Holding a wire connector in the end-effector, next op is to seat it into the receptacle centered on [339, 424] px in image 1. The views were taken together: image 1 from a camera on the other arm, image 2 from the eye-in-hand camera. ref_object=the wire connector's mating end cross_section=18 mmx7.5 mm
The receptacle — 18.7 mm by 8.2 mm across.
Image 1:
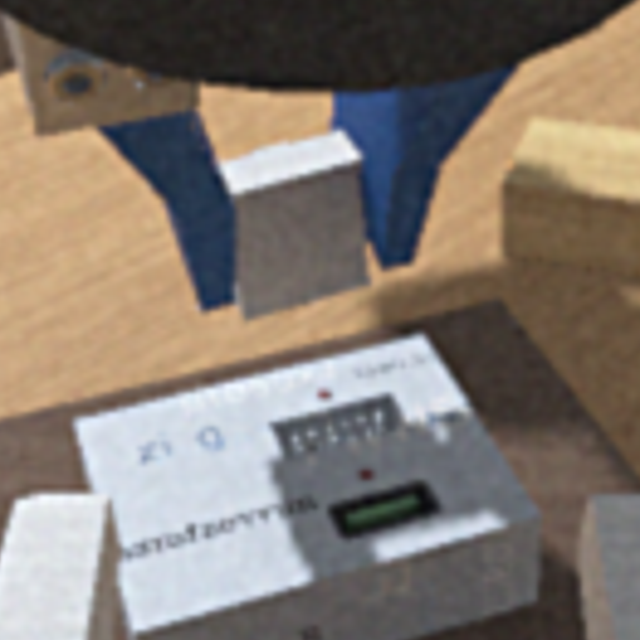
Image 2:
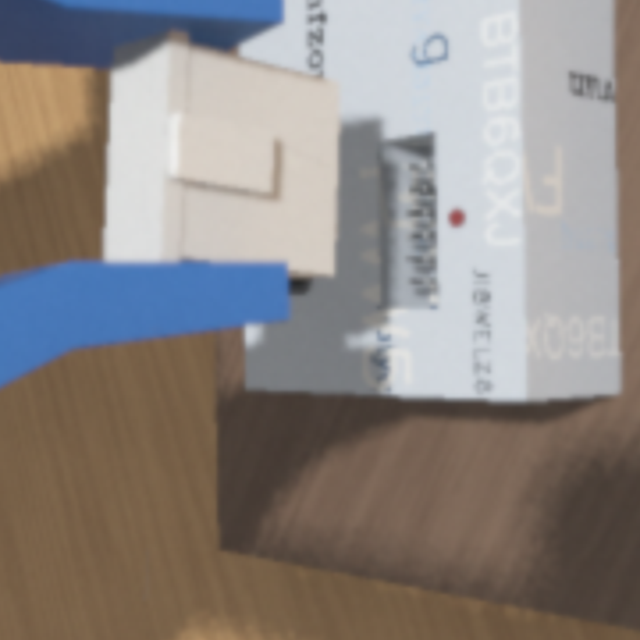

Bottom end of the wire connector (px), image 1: [300, 290]
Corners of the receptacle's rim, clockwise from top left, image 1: [268, 423], [390, 391], [411, 426], [285, 459]
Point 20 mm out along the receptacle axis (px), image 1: [333, 311]
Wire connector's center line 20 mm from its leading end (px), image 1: [281, 167]
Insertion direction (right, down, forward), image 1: [0.04, 0.85, 0.53]
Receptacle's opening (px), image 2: [407, 222]
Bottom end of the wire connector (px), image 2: [310, 182]
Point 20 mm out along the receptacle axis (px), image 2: [270, 215]
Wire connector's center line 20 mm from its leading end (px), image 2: [142, 152]
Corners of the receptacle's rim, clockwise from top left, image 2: [377, 141], [435, 131], [438, 308], [380, 310]
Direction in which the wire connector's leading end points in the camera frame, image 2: [0.79, 0.06, 0.61]
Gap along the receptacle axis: 20.3 mm
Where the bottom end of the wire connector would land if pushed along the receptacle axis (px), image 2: [451, 193]
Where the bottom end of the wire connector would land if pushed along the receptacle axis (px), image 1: [308, 403]
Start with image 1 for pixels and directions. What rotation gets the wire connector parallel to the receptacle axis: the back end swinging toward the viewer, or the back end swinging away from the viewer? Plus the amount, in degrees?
Away, 1 deg
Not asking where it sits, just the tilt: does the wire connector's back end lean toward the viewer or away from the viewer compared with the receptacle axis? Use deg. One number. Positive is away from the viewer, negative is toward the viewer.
-1
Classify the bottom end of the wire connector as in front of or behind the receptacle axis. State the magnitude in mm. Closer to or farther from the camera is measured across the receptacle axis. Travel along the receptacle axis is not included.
Behind, 5.1 mm
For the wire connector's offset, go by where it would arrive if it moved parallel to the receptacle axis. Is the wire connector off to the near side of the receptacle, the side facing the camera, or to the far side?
far
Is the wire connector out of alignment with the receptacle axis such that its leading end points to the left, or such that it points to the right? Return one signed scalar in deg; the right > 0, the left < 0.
4
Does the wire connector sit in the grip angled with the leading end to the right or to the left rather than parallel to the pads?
Right
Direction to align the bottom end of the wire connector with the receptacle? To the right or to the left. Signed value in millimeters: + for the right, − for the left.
4.2
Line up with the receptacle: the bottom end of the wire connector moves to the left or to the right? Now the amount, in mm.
Right, 4.2 mm
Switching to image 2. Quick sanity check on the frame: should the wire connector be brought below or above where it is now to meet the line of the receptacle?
Below
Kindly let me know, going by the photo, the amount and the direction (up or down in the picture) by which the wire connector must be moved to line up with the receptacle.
Down, 3.4 mm
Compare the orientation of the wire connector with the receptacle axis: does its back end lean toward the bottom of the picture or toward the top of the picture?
Up
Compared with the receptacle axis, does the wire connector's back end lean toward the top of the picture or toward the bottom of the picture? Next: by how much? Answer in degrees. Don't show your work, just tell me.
Up, 4 deg
